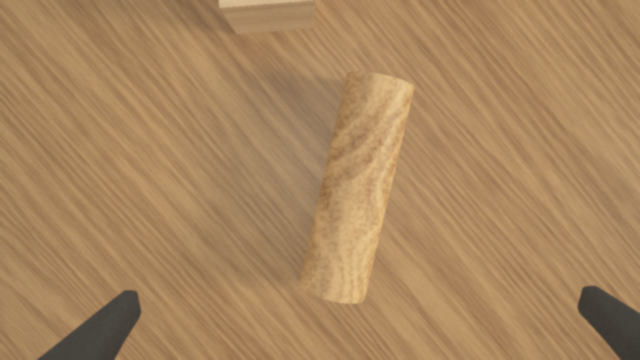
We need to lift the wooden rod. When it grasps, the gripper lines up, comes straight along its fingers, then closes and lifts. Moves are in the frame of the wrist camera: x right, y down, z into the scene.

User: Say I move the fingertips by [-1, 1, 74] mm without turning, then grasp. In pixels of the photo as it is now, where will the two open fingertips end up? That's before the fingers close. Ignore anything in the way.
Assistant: [214, 252] and [468, 250]

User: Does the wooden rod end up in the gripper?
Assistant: No

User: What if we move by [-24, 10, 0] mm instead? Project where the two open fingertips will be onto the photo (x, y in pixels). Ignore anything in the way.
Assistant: [33, 346] and [473, 341]

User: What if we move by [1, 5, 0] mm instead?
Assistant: [143, 322] and [583, 318]
